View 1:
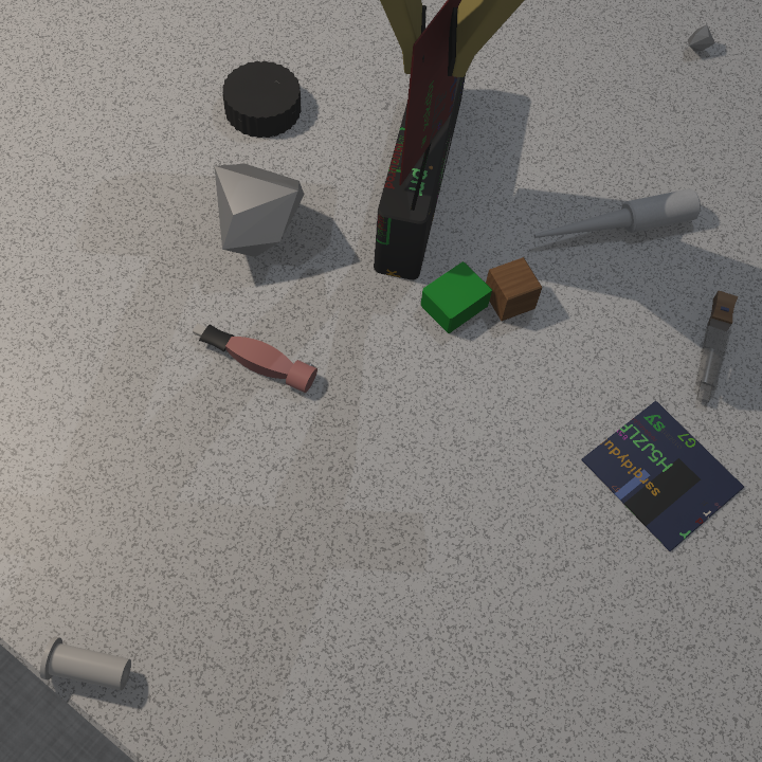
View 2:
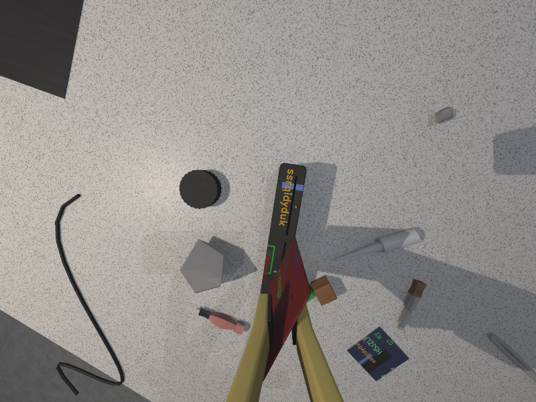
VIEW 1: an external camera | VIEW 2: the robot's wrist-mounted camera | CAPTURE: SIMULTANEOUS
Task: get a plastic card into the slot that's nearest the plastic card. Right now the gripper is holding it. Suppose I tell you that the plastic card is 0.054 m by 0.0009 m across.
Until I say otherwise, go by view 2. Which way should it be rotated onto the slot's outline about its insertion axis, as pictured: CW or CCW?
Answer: CCW
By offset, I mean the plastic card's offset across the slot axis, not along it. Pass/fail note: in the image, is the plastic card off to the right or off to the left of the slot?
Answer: Off to the right
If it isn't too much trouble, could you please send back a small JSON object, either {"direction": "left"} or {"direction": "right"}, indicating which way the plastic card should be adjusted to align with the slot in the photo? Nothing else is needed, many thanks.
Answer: {"direction": "left"}
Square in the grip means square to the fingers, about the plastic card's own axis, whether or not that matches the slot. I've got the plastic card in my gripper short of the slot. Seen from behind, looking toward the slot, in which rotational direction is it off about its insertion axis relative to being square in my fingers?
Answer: Clockwise
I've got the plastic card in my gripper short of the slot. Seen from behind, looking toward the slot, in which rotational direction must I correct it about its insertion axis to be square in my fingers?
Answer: Counter-clockwise
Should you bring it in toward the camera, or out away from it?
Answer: Out away from it
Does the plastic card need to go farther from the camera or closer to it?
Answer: Farther from the camera, by 9.0 mm.
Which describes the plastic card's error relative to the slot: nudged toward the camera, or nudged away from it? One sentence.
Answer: It's nudged toward the camera.
